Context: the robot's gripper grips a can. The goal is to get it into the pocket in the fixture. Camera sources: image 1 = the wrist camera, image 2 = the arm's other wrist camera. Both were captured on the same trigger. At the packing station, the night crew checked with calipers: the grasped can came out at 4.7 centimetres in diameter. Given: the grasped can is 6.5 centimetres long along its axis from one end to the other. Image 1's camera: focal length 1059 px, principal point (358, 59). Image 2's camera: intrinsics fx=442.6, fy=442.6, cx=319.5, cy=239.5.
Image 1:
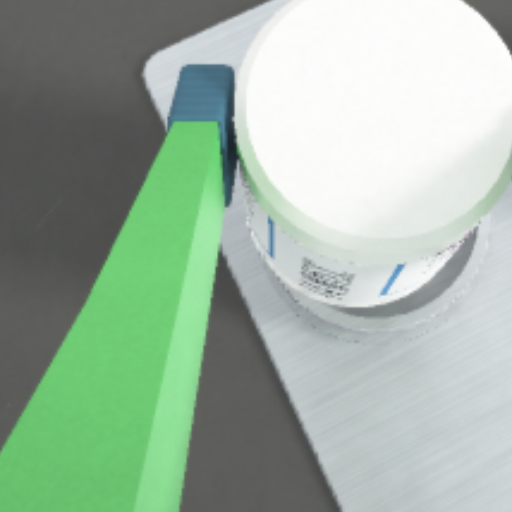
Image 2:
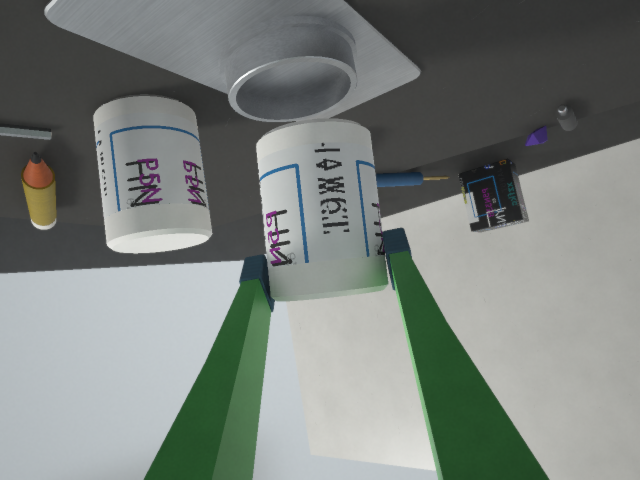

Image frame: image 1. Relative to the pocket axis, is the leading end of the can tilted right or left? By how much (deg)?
4.1 degrees left
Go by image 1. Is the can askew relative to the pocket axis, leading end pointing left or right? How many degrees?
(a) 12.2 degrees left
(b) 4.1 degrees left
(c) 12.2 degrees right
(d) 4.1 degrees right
b
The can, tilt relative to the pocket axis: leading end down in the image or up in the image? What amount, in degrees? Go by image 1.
2.6 degrees down
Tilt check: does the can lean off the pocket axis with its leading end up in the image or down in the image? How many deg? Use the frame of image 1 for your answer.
2.6 degrees down
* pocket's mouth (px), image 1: (375, 212)
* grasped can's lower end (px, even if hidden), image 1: (354, 197)
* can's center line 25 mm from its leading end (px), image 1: (363, 168)
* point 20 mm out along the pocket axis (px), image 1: (376, 196)
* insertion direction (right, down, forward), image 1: [0.00, 0.31, 0.95]
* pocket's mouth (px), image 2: (293, 94)
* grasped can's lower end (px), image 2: (313, 137)
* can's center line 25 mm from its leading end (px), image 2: (319, 197)
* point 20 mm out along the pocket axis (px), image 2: (301, 139)
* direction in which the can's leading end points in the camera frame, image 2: [-0.11, -0.99, 0.09]
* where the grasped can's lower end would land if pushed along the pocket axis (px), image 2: (304, 91)
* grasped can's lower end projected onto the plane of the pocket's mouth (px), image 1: (354, 214)
